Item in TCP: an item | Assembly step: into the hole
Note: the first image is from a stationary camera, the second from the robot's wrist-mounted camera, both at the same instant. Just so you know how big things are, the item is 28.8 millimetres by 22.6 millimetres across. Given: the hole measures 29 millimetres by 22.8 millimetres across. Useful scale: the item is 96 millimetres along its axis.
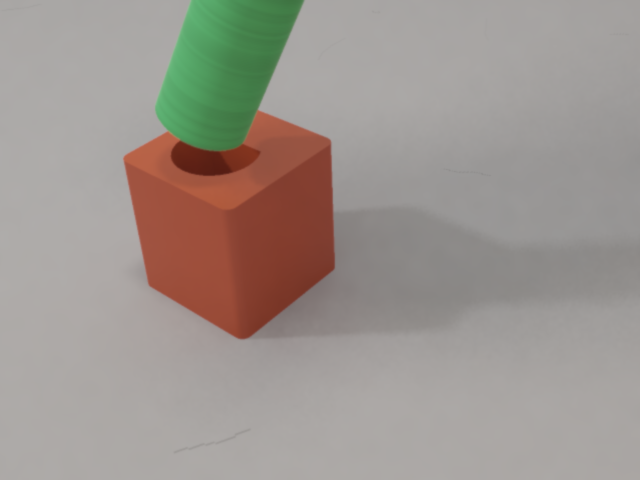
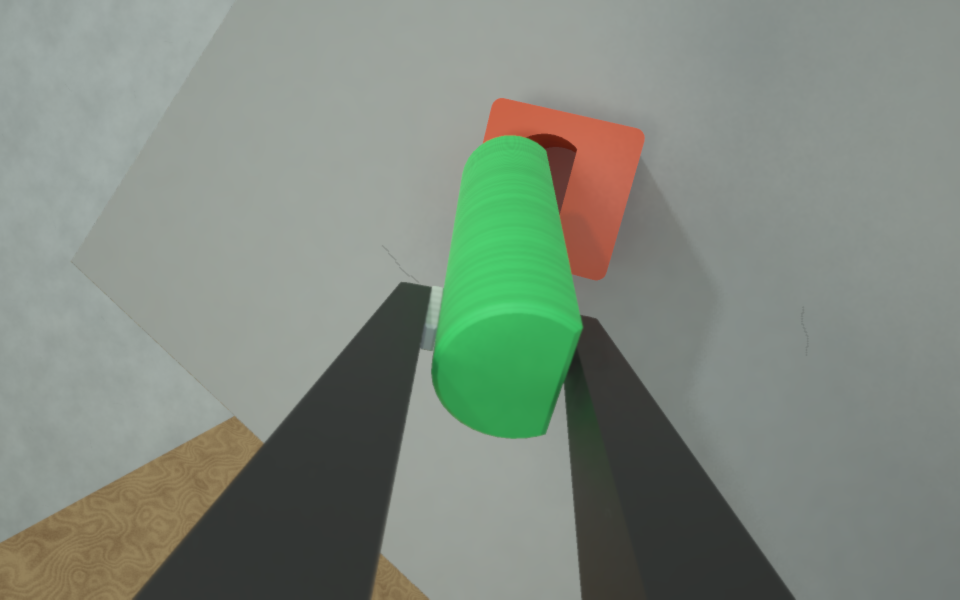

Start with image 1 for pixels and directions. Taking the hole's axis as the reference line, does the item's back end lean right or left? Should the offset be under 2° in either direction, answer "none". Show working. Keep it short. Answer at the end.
Tip at (200, 123)
30 mm back along its center line: (232, 38)
If it were straight, that would be at (187, 30)
The difference has a component of 43.4 px right
At about 3.56 px/mm, that's 43.4 / 3.56 = 12.2 mm
Its back end leans asin(12.2 / 30) = 24° that way, so its tip points left
So: Right
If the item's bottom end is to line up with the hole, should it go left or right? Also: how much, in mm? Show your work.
Tip at (200, 123), hole at (216, 150)
Gap along the axis ≈ 14.8 mm
Pushed straight in, it lands at (205, 164)
Its miss has a component of 12.0 px left
Scale that way ≈ 3.18 px/mm
Offset = 12.0 / 3.18 = 3.8 mm
So: Right, 3.8 mm
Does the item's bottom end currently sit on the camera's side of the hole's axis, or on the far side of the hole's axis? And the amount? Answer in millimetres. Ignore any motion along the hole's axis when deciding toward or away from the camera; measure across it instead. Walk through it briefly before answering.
Tip at (200, 123), hole at (216, 150)
Gap along the axis ≈ 14.8 mm
Pushed straight in, it lands at (205, 164)
Its miss has a component of 12.3 px towards the camera
Scale that way ≈ 1.67 px/mm
Offset = 12.3 / 1.67 = 7.4 mm
So: Camera's side, 7.4 mm
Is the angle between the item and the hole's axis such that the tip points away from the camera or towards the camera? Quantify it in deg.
Away, 5°
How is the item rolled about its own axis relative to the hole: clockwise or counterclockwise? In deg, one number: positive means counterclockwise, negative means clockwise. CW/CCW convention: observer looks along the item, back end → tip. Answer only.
0
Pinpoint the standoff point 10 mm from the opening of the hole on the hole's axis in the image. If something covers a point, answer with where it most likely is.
(212, 123)
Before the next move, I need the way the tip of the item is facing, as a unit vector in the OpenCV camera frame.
[-0.38, 0.72, 0.58]
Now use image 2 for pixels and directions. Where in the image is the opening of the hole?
(542, 179)
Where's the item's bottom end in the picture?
(509, 181)
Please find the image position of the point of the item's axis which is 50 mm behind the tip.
(512, 256)
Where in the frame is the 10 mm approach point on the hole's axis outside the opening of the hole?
(538, 178)
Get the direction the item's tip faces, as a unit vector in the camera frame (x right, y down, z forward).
[0.03, -0.51, 0.86]
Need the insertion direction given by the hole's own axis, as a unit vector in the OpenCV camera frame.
[0.21, -0.14, 0.97]
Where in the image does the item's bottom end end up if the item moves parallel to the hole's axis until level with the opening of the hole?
(516, 183)
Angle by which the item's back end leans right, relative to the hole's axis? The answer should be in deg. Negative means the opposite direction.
9
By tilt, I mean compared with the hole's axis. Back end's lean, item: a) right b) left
a
